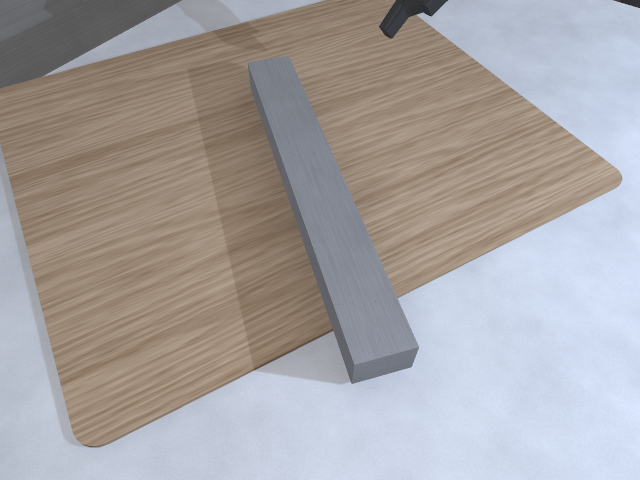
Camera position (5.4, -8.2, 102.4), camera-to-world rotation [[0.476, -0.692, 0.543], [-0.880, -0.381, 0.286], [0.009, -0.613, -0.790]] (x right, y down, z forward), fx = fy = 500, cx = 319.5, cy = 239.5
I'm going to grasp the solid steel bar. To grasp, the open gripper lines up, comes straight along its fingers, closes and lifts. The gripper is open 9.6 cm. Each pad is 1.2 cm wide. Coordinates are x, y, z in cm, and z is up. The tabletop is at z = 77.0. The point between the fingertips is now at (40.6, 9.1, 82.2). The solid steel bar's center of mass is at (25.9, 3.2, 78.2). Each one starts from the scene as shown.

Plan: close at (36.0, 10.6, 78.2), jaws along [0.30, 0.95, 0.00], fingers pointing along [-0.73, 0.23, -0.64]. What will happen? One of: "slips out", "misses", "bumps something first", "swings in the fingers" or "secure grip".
slips out

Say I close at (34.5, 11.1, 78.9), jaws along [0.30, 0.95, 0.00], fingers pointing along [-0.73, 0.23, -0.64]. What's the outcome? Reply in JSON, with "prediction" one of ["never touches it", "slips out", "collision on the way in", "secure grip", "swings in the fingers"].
{"prediction": "slips out"}
